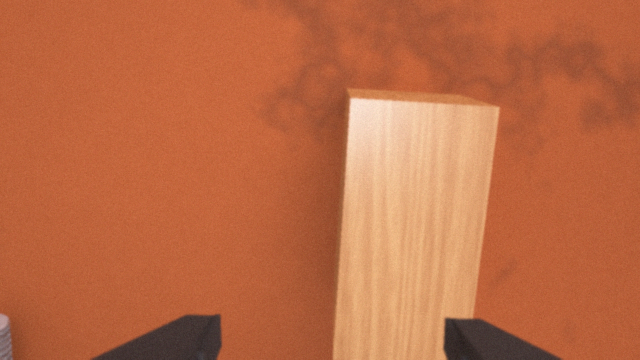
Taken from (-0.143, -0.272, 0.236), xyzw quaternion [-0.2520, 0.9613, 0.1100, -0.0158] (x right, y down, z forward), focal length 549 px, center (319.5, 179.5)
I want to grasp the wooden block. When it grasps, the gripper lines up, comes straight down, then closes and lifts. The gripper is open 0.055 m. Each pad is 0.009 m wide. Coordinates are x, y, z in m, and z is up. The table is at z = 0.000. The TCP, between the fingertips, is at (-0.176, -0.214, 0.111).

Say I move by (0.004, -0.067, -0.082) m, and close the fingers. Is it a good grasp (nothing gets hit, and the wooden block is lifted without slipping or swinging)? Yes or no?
No

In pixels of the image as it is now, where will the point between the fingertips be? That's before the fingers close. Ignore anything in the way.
(413, 74)

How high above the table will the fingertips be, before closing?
0.030 m
